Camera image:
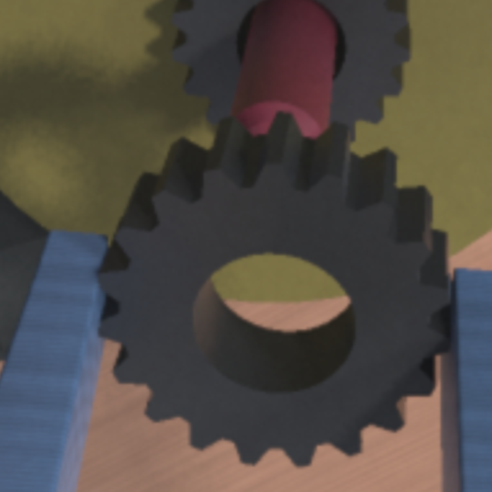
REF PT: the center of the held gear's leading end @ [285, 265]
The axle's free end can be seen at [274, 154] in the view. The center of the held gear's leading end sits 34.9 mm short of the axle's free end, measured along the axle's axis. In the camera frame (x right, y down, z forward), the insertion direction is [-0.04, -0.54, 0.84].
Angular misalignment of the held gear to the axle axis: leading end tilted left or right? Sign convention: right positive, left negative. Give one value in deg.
+1

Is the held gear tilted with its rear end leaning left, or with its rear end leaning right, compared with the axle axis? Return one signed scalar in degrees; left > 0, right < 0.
+1

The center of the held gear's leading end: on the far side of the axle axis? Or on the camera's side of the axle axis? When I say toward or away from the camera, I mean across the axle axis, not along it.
camera's side

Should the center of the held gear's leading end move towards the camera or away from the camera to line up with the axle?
away

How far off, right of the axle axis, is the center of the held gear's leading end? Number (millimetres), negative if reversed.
+3.0

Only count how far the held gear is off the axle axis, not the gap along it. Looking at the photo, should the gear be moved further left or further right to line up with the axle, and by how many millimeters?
Further left, 3.0 mm

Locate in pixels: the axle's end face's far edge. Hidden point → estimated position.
[269, 187]

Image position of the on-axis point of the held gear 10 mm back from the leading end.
[276, 314]

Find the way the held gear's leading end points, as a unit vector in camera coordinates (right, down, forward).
[-0.01, -0.54, 0.84]

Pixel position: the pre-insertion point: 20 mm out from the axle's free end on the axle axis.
[262, 228]

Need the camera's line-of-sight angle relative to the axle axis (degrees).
25 degrees

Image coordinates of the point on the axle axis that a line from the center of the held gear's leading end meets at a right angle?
[252, 292]

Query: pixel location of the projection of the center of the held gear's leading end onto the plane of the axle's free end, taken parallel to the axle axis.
[301, 131]
